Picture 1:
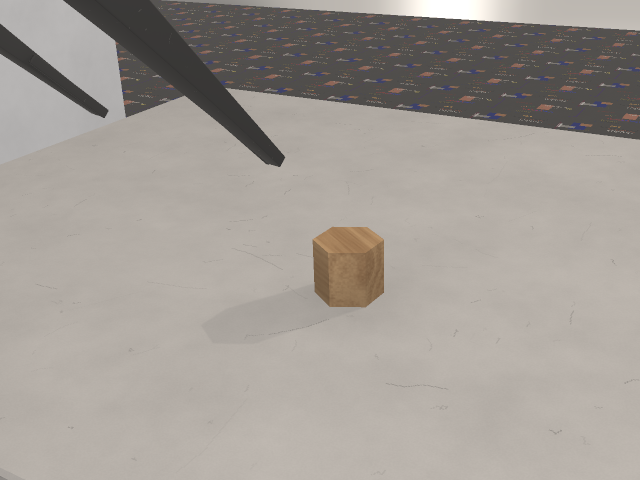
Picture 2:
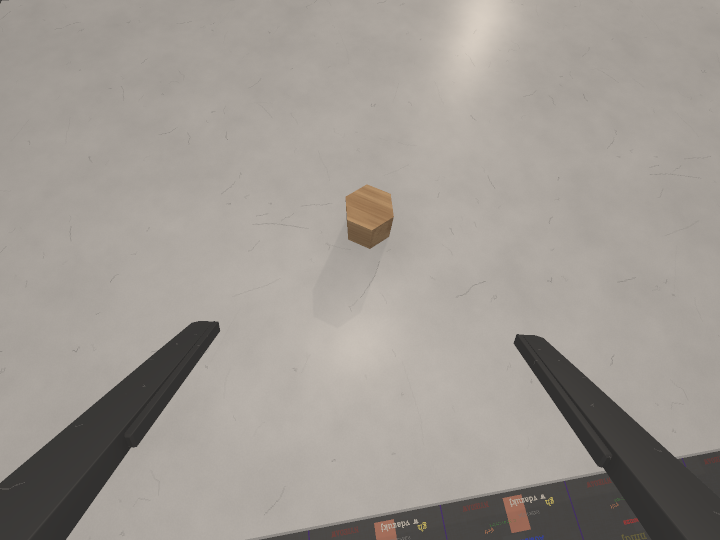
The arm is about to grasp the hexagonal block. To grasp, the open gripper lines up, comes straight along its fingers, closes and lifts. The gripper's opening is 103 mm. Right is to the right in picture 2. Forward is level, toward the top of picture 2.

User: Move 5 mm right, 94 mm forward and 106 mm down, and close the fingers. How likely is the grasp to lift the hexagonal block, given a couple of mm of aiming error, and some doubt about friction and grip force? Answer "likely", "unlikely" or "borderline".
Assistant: borderline

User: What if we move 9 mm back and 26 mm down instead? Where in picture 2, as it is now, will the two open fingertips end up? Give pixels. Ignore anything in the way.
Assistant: (242, 357) and (488, 368)

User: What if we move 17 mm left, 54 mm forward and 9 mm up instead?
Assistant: (188, 181) and (457, 192)
